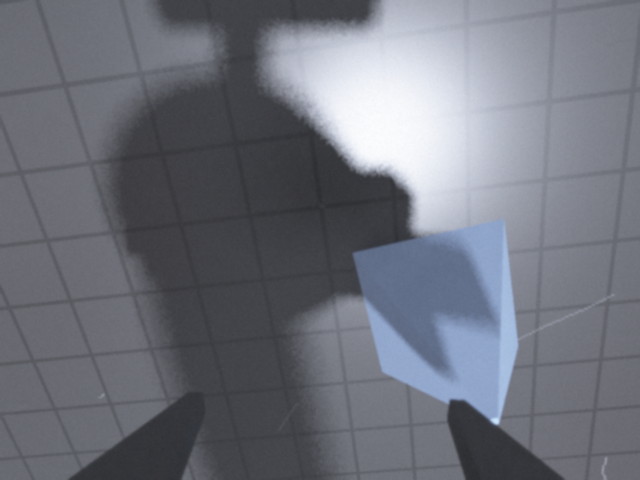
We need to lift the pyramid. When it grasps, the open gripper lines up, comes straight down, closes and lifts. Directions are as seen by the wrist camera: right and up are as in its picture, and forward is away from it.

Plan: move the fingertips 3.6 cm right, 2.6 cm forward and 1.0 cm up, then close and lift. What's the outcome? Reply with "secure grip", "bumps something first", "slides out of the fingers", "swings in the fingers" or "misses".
slides out of the fingers

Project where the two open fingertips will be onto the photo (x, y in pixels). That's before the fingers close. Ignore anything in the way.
[351, 334] and [544, 339]

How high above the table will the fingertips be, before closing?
4.1 cm
